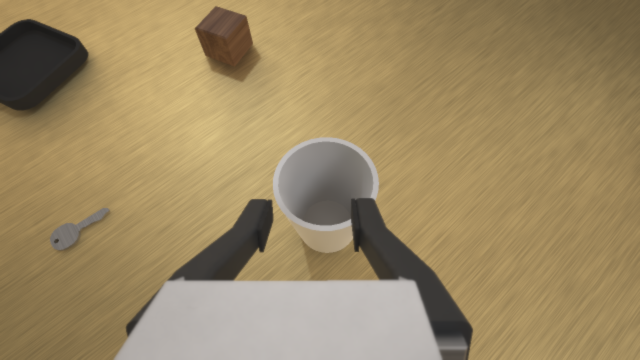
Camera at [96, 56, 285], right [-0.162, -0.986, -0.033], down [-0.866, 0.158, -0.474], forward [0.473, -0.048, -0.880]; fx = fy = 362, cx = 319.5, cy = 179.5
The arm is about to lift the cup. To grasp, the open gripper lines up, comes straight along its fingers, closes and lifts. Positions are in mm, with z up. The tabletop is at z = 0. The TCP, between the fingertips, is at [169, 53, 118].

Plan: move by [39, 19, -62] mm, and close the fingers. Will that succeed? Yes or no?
No

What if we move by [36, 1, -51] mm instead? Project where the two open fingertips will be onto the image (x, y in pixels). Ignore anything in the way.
[277, 192] and [335, 191]

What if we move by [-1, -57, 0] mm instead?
[383, 192] and [461, 191]
